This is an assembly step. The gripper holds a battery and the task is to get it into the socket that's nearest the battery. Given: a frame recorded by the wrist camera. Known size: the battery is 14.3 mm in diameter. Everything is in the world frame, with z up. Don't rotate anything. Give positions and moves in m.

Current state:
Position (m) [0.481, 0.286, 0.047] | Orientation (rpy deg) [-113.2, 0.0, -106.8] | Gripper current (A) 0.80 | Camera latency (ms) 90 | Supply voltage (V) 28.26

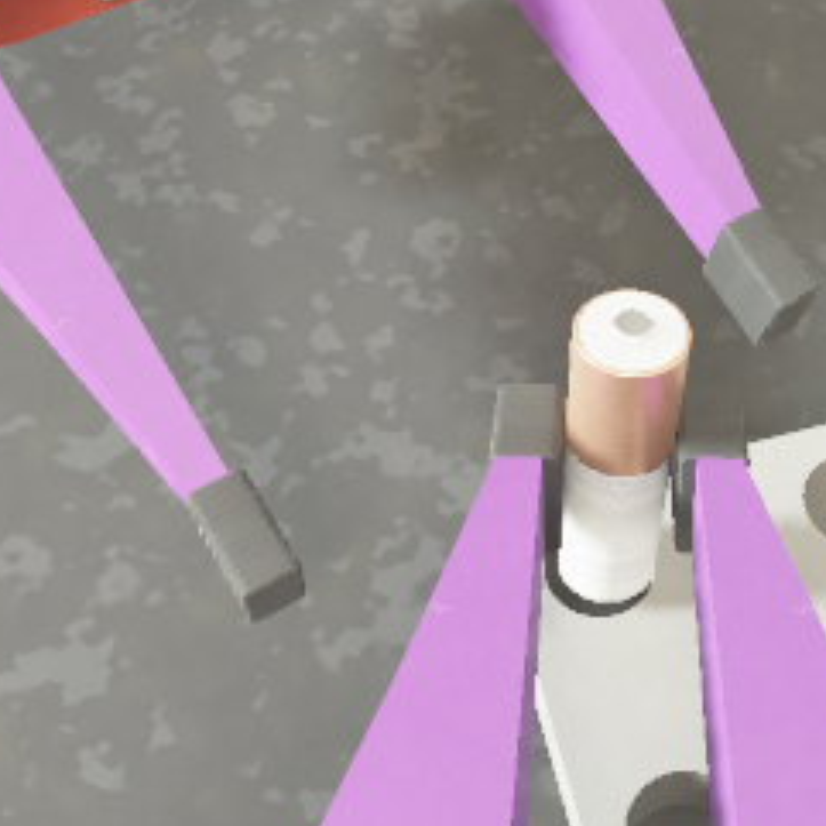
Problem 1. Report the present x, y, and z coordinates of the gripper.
[0.481, 0.286, 0.047]
